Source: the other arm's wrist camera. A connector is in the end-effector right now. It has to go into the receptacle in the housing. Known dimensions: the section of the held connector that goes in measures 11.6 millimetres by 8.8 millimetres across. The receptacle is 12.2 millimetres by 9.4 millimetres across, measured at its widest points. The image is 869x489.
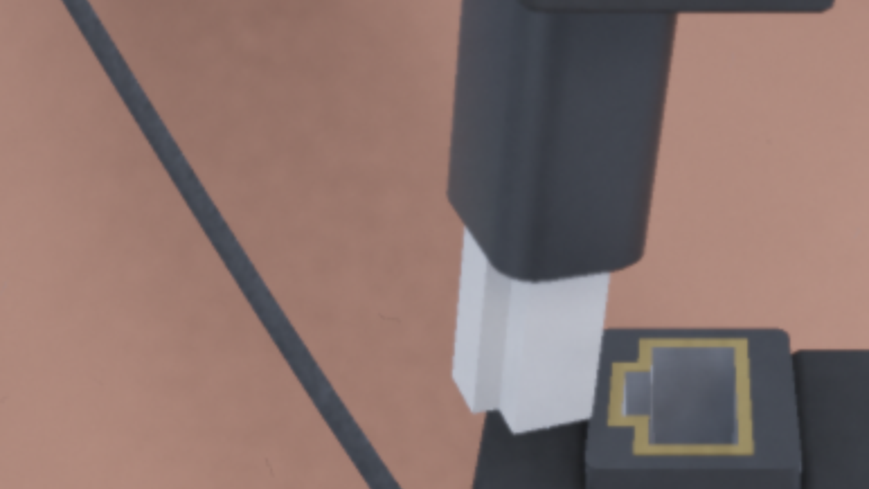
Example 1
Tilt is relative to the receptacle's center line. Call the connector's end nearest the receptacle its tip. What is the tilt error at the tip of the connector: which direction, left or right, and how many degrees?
Left, 8°

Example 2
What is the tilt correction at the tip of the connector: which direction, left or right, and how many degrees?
Right, 8°

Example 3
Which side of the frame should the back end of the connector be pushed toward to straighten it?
Left

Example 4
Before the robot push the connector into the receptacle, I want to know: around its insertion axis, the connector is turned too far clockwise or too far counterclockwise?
Too far counterclockwise

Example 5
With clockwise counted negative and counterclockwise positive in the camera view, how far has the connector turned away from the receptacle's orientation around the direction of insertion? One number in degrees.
+27°

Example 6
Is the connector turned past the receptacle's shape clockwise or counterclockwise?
counterclockwise

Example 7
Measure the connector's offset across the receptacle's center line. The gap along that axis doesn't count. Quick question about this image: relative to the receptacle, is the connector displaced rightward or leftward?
It's displaced leftward.

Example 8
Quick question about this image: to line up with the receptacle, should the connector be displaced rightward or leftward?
It should be displaced rightward.

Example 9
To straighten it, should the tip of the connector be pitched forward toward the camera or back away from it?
The tip should be pitched back away from the camera.

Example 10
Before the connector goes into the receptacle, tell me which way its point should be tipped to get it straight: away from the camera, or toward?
Away
